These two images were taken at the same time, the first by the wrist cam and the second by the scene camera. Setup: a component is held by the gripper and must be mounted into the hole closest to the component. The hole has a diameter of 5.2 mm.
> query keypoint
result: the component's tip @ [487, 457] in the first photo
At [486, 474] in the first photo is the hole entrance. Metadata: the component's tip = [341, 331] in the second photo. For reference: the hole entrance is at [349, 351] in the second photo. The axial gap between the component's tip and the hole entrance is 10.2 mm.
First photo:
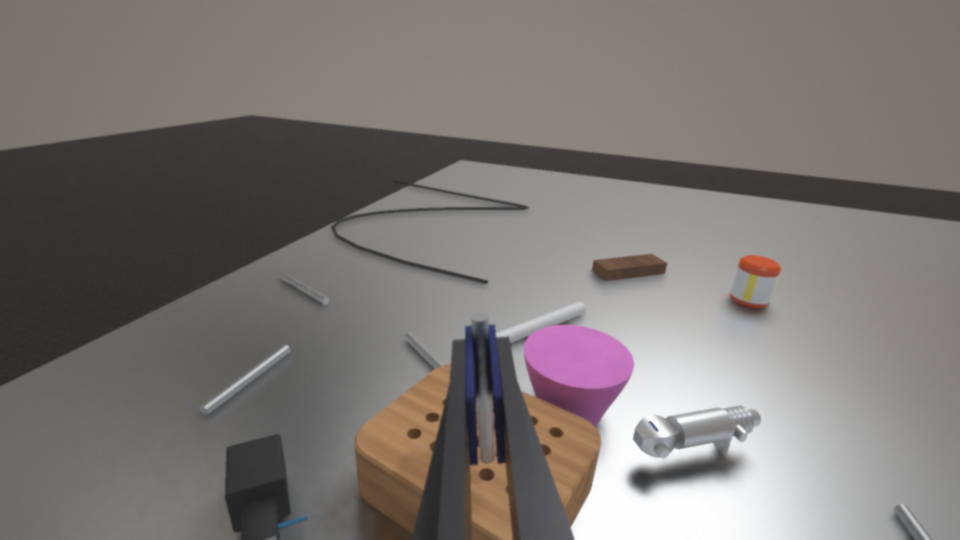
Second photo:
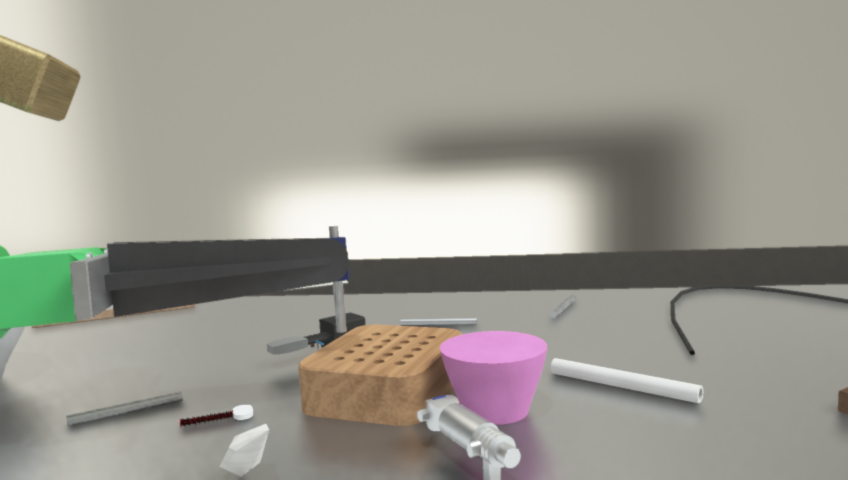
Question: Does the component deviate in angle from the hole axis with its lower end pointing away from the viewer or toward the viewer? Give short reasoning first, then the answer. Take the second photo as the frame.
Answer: If it were straight, the component would be seen about 75° from end-on
It's seen about 80° from end-on
Its top leans 80 - 75 = 5° away from the viewer, so its lower end points toward the viewer
Answer: toward
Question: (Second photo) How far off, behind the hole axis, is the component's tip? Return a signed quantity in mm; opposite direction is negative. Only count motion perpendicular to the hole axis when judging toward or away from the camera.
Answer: 0.0
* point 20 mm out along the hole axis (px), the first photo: [489, 426]
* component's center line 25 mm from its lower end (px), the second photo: [337, 278]
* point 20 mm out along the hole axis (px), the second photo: [346, 310]
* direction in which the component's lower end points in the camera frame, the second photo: [0.07, 1.00, 0.05]
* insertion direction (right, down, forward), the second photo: [0.05, 0.99, 0.14]
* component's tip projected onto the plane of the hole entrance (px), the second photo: [343, 352]
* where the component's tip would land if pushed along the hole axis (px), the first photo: [485, 481]
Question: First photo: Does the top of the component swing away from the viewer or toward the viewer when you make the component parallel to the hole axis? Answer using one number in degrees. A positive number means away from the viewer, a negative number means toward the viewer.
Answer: 0
